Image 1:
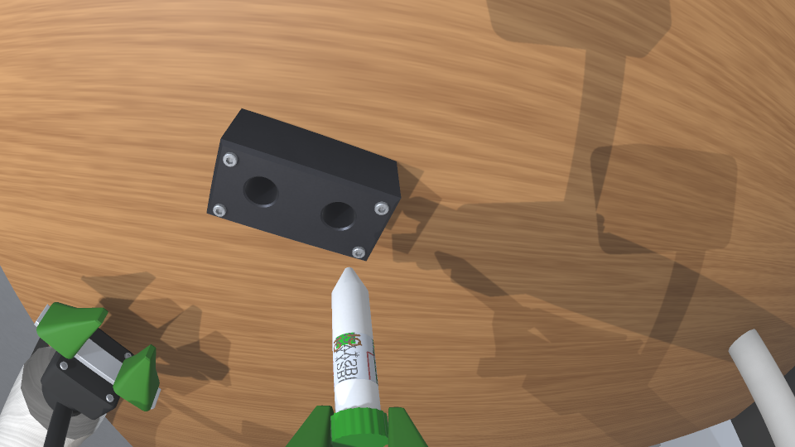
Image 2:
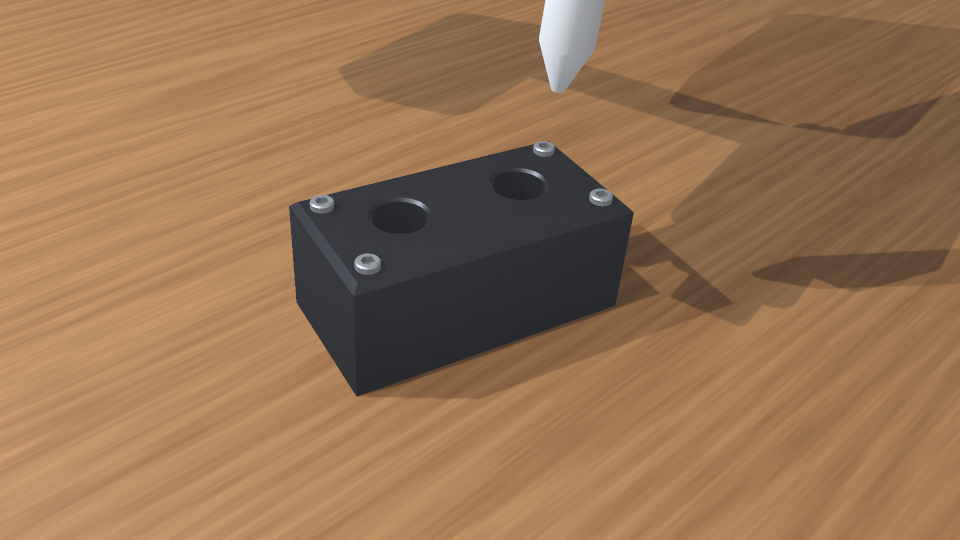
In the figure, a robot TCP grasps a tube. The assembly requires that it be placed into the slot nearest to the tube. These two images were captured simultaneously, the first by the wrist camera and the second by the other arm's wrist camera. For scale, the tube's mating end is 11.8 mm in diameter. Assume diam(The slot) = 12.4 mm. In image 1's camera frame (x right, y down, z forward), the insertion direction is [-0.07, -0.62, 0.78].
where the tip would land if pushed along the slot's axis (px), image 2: [546, 183]
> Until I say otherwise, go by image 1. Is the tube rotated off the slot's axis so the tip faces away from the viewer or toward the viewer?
toward
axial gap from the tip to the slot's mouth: 23.5 mm
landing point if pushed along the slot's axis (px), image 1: [350, 226]
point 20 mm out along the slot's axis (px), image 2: [527, 104]
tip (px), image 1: [348, 270]
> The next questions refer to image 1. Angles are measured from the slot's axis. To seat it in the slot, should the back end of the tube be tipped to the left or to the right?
left
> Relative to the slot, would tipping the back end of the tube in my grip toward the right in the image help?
No
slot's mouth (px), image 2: [518, 183]
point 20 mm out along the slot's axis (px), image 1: [335, 253]
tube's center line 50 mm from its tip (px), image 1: [358, 410]
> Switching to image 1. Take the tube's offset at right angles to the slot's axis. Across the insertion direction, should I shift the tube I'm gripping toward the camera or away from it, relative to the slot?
I should shift it toward the camera.
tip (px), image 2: [557, 89]
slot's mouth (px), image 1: [338, 216]
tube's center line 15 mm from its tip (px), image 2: [570, 22]
